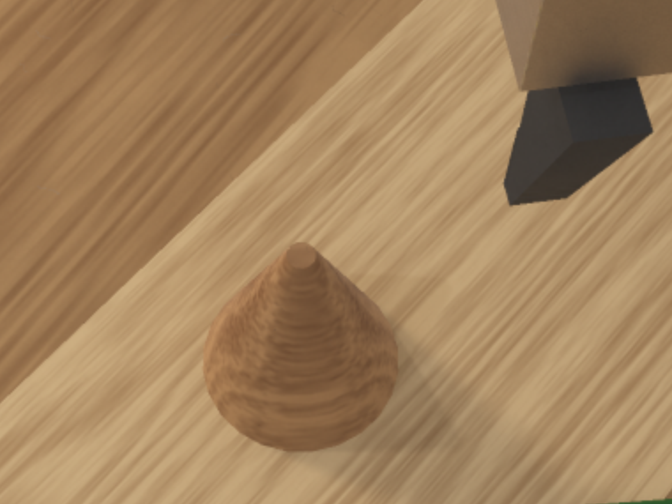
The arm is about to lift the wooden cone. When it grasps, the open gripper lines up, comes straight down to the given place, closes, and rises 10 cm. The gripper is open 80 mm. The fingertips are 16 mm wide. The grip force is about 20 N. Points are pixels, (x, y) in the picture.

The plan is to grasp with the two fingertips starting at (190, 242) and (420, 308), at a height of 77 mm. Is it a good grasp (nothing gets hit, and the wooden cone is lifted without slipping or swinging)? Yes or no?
Yes
